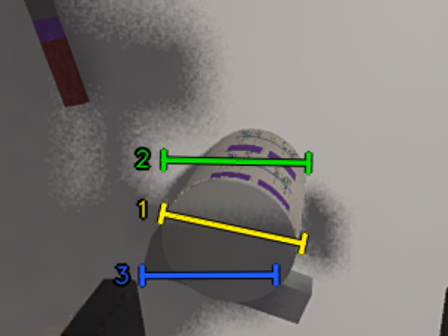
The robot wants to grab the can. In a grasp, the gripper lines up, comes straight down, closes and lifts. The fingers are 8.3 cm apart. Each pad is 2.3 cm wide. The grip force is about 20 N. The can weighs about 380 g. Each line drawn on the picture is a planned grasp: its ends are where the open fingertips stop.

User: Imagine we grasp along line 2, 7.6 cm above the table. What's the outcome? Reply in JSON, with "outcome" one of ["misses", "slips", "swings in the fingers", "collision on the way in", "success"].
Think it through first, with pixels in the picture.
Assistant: Open fingertips: [163, 159] and [308, 163]
Way in: clear.
The fingers overlap it by 3.4 cm from their tips.
They meet a corner or a slope.
That's too steep for friction to hold.
Answer: {"outcome": "slips"}
